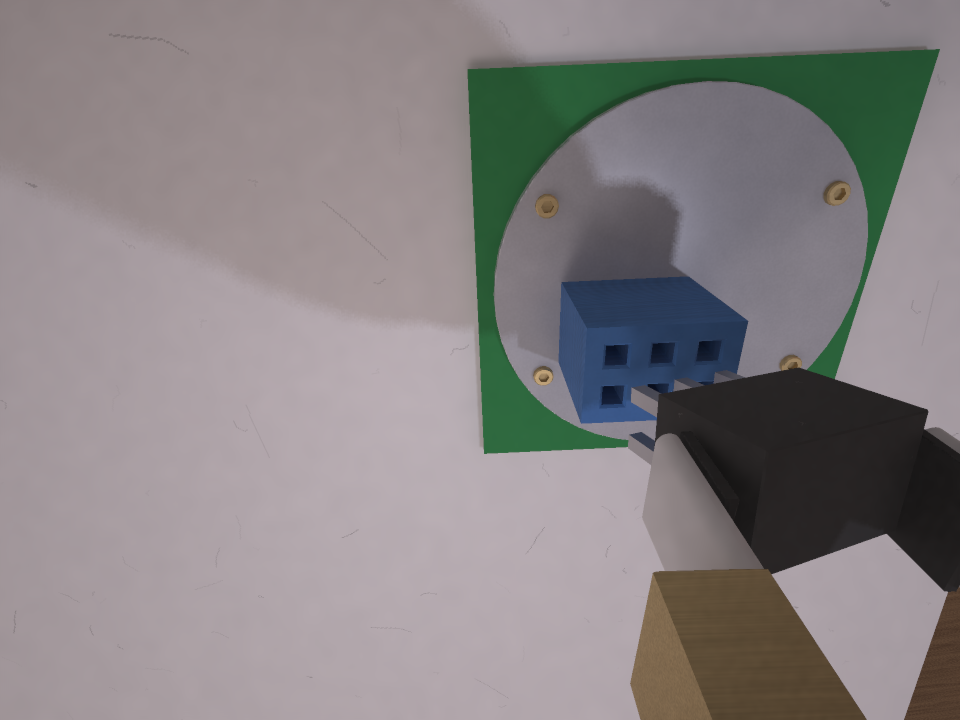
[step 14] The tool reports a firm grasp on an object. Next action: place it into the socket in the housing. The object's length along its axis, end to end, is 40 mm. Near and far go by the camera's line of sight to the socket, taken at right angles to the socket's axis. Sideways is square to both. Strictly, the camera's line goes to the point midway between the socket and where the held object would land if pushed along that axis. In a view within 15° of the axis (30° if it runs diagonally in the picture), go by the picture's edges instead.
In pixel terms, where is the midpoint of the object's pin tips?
(677, 408)

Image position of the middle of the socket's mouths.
(660, 374)

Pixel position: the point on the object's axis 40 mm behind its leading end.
(839, 495)

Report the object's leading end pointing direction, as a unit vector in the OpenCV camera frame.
[-0.33, -0.28, 0.90]

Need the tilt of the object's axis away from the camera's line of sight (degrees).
46.9 deg

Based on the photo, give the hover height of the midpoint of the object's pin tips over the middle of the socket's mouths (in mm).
12.5 mm

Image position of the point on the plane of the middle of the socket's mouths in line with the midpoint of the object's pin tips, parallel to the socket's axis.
(660, 383)

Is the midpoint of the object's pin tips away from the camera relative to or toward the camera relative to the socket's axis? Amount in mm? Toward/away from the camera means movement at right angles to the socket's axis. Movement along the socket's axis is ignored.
away, 2.2 mm

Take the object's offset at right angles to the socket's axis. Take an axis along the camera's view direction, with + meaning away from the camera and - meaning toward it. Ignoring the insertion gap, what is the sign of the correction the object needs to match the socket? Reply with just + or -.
-

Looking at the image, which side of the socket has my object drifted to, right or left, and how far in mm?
Left, 1.4 mm

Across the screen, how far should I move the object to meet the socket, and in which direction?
1.4 mm to the right

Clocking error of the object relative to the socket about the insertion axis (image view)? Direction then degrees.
CW 1.6 deg

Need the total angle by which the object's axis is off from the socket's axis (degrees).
20.2 deg
